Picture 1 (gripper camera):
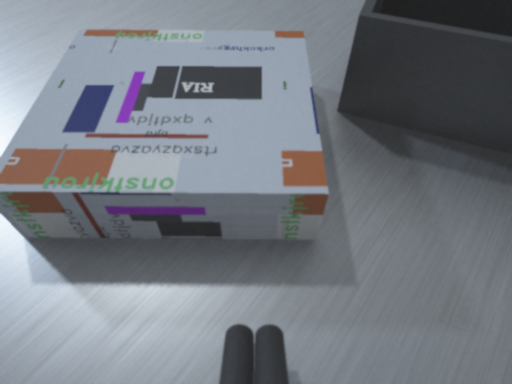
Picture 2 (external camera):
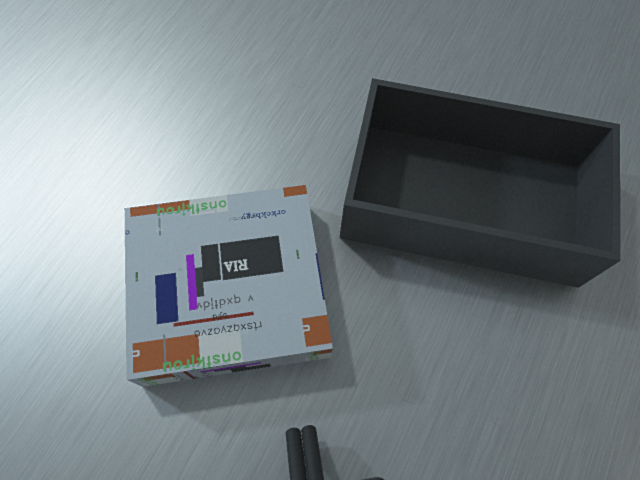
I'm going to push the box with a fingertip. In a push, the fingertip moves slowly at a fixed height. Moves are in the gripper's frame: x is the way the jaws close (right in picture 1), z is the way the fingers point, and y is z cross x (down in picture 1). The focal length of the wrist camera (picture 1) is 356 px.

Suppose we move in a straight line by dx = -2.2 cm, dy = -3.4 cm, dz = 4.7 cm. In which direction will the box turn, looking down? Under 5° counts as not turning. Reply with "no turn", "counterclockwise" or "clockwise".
no turn

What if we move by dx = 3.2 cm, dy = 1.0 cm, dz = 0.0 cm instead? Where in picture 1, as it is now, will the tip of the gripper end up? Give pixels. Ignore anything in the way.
[368, 370]

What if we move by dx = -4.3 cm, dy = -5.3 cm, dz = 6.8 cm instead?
[150, 117]

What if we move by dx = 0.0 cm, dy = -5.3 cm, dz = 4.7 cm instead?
[256, 122]

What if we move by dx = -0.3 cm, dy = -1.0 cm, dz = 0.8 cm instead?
[243, 287]
